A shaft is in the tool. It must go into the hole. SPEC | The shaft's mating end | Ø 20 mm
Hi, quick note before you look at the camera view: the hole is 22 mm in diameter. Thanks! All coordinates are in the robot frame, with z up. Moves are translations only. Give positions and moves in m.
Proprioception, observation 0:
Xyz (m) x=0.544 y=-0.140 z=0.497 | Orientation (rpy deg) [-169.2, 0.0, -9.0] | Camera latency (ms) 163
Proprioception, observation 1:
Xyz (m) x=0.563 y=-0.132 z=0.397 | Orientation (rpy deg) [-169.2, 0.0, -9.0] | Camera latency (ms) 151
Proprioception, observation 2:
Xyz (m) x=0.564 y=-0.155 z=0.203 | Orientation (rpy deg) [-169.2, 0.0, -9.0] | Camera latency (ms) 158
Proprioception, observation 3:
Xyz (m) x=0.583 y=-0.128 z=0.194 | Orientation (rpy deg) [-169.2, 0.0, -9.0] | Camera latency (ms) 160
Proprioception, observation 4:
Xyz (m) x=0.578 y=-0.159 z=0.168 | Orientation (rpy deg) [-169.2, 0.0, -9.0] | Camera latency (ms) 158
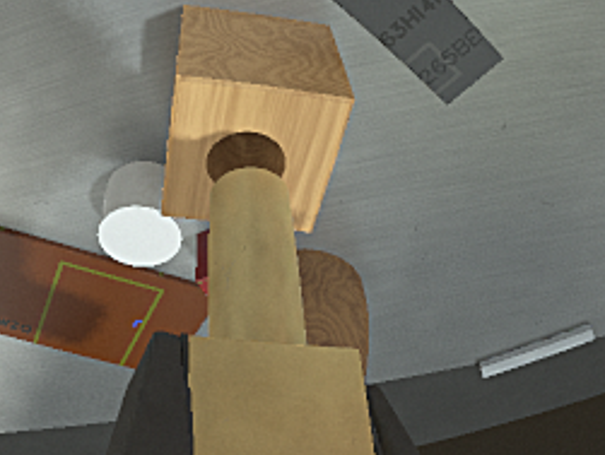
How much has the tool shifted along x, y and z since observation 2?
x=0.014 y=-0.004 z=-0.035
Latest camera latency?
158 ms
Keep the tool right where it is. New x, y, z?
x=0.578 y=-0.159 z=0.168
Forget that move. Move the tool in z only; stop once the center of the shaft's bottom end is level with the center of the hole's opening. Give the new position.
x=0.578 y=-0.159 z=0.151
